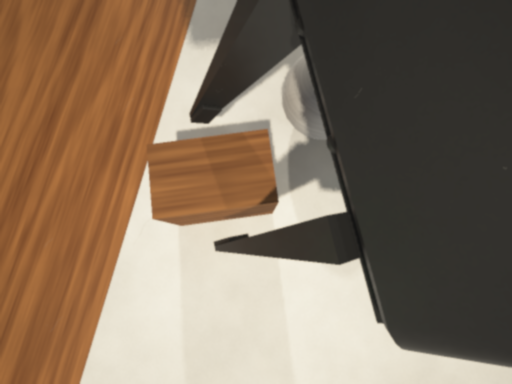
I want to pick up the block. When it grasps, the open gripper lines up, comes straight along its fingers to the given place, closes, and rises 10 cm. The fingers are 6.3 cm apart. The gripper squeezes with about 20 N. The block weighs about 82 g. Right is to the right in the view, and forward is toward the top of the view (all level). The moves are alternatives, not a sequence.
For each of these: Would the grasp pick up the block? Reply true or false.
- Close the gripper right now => true
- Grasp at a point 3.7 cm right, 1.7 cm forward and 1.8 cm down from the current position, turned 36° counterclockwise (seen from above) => false
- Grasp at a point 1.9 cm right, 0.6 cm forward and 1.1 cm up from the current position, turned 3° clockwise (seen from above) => false
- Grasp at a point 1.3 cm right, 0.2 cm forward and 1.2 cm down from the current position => true
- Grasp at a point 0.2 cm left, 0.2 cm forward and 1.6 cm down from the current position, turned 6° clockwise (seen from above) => true
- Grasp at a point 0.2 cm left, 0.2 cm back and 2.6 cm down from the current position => true
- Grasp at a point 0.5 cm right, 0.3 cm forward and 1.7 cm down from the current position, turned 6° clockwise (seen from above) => true
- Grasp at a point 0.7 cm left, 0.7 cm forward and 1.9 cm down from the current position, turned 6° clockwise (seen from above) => true
